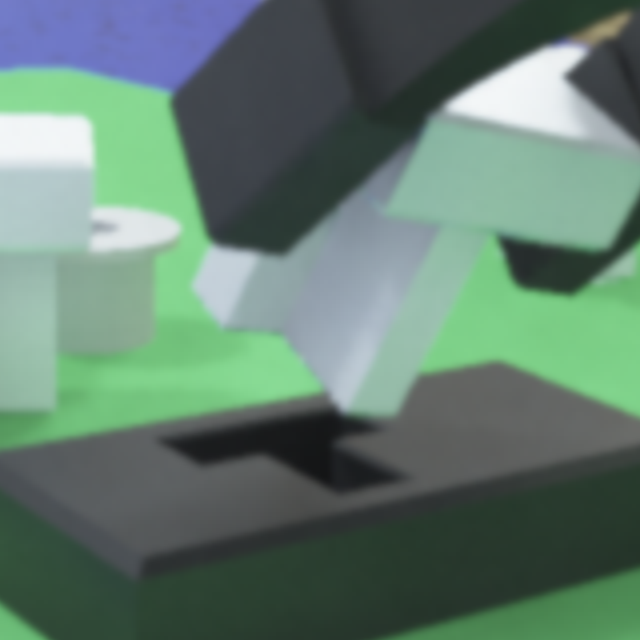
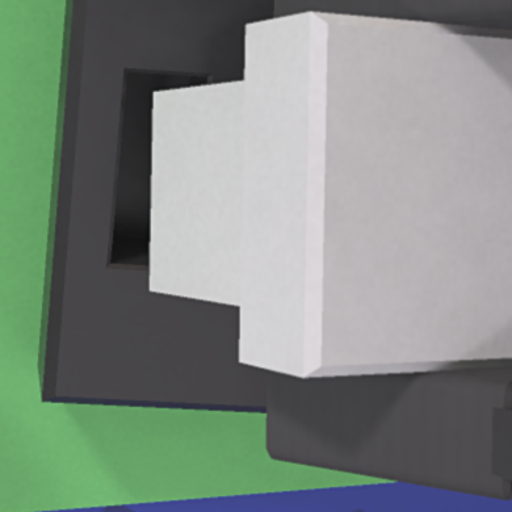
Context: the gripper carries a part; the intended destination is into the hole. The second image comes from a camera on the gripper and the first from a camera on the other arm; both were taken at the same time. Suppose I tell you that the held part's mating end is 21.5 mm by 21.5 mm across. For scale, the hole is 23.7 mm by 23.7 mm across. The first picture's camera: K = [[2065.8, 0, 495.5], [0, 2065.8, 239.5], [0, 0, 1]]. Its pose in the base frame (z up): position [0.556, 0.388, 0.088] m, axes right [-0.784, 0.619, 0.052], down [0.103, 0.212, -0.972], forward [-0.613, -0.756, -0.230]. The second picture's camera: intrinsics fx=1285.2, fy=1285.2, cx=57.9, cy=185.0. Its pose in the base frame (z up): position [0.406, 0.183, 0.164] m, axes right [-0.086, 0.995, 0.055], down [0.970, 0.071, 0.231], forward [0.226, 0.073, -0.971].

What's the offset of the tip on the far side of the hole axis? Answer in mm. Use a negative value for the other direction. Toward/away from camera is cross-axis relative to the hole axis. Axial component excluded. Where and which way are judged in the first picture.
0
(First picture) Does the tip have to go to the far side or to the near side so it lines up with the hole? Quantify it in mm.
0 mm
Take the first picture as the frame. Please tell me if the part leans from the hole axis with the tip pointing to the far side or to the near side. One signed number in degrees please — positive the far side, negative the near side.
9
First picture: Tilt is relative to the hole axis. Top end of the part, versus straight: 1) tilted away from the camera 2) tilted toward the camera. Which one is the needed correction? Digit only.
1
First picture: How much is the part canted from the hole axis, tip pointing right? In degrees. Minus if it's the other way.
-23
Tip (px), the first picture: (315, 361)
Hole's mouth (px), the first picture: (310, 452)
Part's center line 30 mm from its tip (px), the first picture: (439, 118)
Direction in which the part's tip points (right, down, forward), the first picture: [-0.44, 0.84, 0.32]
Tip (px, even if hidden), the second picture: (231, 193)
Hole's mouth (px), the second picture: (216, 176)
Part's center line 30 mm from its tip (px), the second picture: (405, 196)
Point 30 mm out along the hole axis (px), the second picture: (270, 245)
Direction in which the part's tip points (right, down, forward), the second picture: [-0.41, -0.01, 0.91]
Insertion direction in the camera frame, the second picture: [-0.06, -0.23, 0.97]
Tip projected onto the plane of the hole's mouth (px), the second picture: (215, 173)
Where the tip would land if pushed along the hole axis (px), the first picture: (312, 451)
